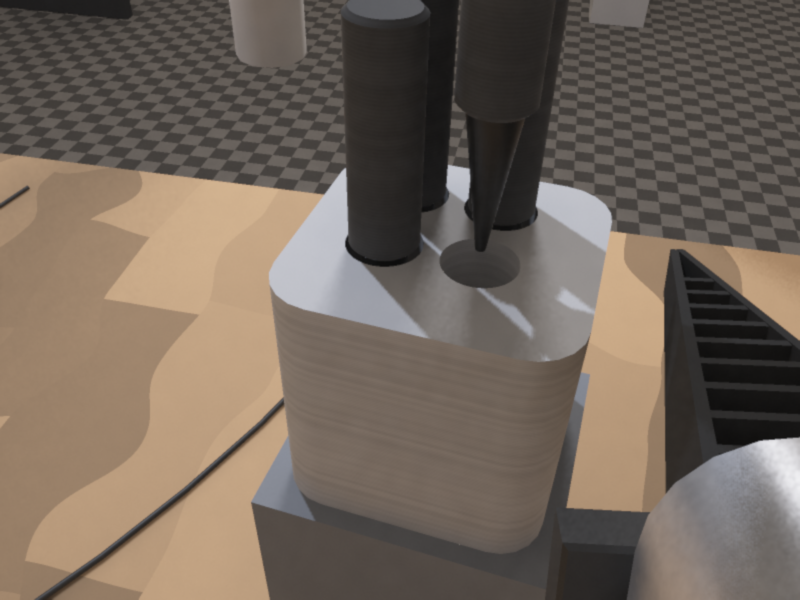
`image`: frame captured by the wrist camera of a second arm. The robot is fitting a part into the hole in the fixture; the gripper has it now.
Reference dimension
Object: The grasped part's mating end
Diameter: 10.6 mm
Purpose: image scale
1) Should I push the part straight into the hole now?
Yes. It's lined up and straight, so guide it straight in.

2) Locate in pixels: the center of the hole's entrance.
(479, 262)

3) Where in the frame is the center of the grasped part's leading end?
(480, 248)

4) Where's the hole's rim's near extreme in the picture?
(477, 287)

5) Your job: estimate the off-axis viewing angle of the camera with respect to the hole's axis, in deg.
52.8 deg

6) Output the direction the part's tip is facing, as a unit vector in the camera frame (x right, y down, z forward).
[-0.03, 0.76, 0.65]

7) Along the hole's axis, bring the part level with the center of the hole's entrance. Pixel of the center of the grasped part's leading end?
(479, 257)

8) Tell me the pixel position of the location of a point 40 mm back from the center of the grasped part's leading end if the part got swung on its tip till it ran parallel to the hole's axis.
(502, 45)
